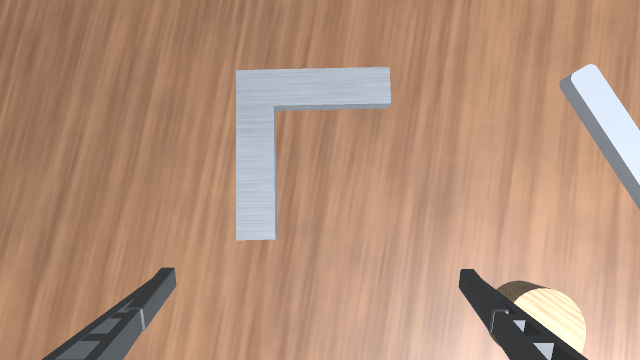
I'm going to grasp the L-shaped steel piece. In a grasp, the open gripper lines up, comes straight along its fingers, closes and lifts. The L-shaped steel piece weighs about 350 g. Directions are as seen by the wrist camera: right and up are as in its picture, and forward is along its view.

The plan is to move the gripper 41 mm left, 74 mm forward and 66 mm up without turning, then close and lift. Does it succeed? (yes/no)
no

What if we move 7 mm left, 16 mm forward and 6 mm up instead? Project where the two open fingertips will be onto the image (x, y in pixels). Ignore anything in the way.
(175, 252) and (428, 253)

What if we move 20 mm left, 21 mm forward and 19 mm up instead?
(149, 221) and (395, 222)
